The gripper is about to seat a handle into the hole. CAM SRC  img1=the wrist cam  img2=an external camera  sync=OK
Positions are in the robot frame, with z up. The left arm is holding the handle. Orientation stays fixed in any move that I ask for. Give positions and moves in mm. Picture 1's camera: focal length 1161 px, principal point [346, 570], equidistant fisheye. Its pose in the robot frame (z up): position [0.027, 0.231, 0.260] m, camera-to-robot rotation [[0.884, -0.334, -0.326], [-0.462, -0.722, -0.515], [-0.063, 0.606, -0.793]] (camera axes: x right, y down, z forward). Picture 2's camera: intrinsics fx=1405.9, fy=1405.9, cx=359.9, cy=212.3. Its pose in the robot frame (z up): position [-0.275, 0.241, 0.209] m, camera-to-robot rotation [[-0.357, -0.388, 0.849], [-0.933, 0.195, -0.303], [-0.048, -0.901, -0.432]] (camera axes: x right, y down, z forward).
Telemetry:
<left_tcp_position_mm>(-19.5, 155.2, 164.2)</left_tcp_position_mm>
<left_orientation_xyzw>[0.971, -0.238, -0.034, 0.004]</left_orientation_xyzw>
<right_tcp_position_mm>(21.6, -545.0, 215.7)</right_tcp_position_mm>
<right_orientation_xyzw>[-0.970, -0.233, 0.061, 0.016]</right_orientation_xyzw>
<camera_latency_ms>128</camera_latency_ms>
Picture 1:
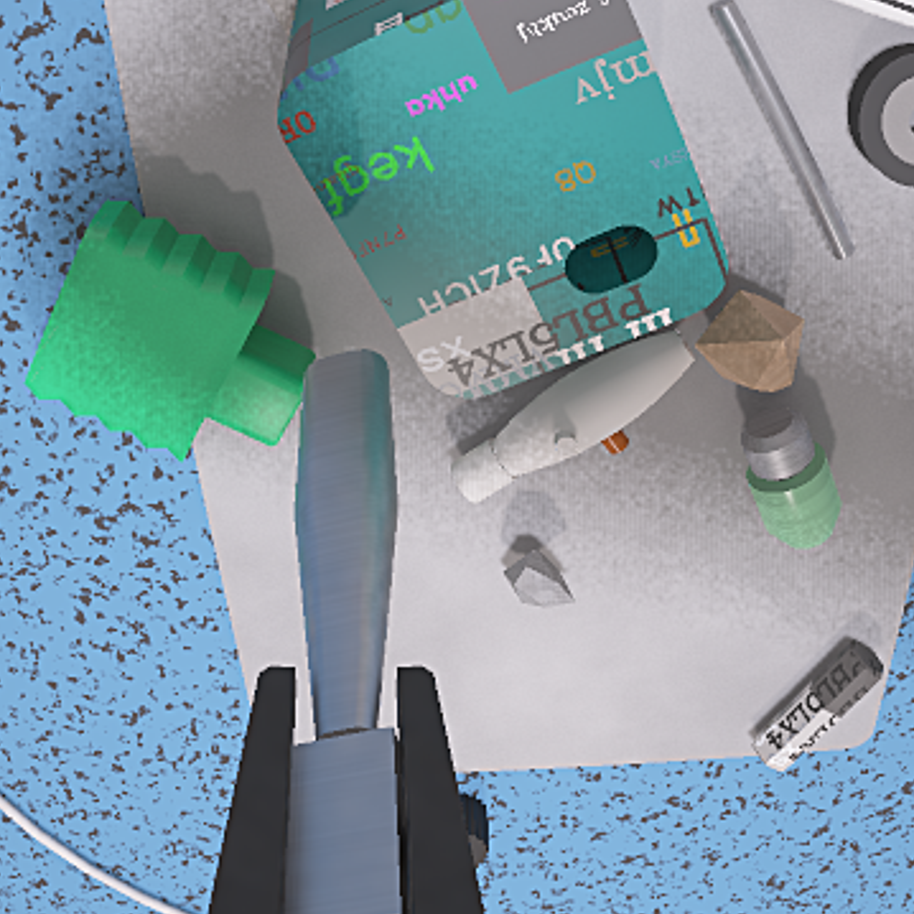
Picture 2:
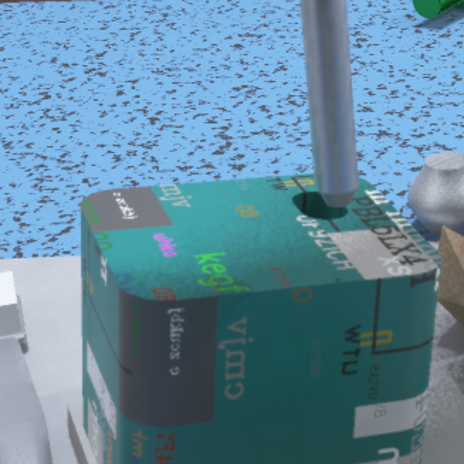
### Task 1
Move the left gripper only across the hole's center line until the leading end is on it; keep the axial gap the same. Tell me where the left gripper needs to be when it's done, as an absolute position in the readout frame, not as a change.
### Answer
(27.4, 141.4, 162.5)
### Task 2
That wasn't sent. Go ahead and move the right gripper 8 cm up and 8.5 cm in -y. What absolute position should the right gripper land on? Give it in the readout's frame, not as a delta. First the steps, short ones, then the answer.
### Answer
Now at (21.6, -545.0, 215.7)
Move by (0.0, -85.0, 80.0)
x: 21.6 + 0.0 = 21.6
y: -545.0 - 85.0 = -630.0
z: 215.7 + 80.0 = 295.7
=> (21.6, -630.0, 295.7)
